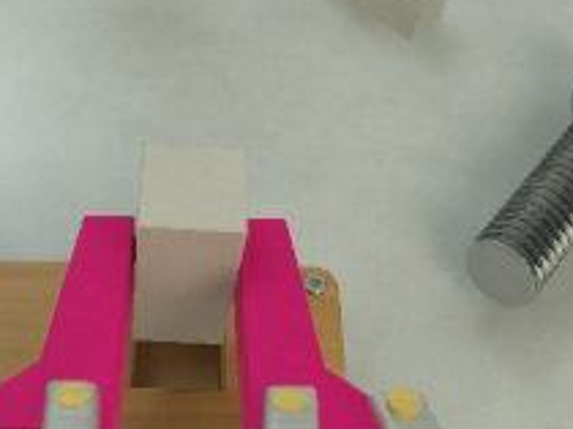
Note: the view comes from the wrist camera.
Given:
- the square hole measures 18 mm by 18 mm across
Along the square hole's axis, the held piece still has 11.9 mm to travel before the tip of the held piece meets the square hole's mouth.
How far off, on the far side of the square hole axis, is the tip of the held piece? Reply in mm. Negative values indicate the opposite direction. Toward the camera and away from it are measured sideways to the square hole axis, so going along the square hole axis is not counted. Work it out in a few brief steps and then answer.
Leading end at (177, 304), square hole at (177, 346)
Gap along the axis ≈ 11.9 mm
Pushed straight in, it lands at (177, 332)
Its miss has a component of 13.6 px away from the camera
Scale that way ≈ 4.35 px/mm
Offset = 13.6 / 4.35 = 3.1 mm
So: +3.1

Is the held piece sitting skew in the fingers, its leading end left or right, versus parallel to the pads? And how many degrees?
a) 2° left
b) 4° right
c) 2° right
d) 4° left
d

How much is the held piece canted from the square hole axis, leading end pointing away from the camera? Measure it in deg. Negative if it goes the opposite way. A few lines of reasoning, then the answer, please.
If it were straight, the held piece would be seen about 30° from end-on
It's seen about 31° from end-on
Its top leans 31 - 30 = 1° away from the camera, so its leading end points towards the camera
So: -1

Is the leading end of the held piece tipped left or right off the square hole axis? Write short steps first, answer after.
Leading end at (177, 304)
30 mm back along its center line: (189, 211)
If it were straight, that would be at (178, 213)
The difference has a component of 11.4 px right
At about 6.09 px/mm, that's 11.4 / 6.09 = 1.9 mm
Its top leans asin(1.9 / 30) = 4° that way, so its leading end points left
So: Left

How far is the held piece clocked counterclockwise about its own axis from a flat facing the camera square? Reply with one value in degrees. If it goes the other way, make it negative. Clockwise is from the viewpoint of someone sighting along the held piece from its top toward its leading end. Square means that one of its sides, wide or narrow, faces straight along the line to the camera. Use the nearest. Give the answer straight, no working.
+5

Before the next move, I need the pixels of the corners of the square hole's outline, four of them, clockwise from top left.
(134, 307), (221, 308), (221, 387), (130, 385)
